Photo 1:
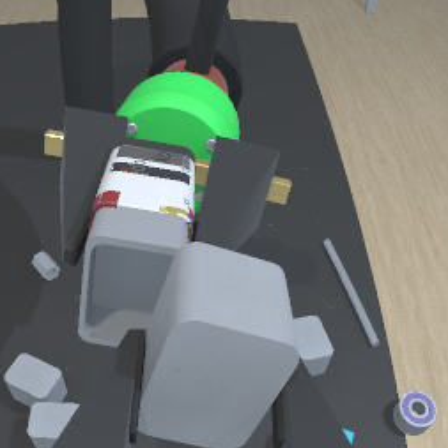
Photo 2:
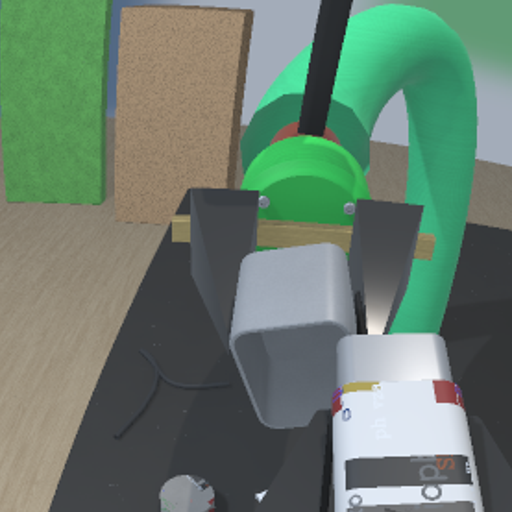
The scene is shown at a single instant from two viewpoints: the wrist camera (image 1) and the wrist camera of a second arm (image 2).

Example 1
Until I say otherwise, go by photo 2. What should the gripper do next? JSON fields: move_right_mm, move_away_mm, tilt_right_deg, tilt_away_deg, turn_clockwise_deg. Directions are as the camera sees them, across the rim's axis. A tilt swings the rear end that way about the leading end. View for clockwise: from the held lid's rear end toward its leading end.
{"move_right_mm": 23.7, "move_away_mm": 1.9, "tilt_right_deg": 0, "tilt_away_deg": 0, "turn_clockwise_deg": -7}

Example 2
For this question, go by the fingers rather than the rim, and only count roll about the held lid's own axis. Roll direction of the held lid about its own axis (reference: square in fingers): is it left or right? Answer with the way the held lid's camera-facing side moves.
Left
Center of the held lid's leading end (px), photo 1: (211, 311)
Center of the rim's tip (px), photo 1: (128, 299)
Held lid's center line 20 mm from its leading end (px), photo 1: (211, 361)
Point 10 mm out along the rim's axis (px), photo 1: (124, 322)
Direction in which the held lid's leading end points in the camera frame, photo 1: [0.06, -0.62, 0.78]
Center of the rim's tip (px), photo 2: (387, 384)
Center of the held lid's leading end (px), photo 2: (300, 381)
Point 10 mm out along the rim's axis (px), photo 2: (384, 357)
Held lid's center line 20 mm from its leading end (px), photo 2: (301, 328)
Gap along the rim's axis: 1.0 mm
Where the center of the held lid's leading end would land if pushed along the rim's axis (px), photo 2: (300, 383)
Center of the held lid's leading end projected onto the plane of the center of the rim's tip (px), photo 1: (211, 309)

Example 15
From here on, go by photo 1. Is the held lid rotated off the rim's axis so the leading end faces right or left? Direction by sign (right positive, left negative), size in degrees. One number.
0
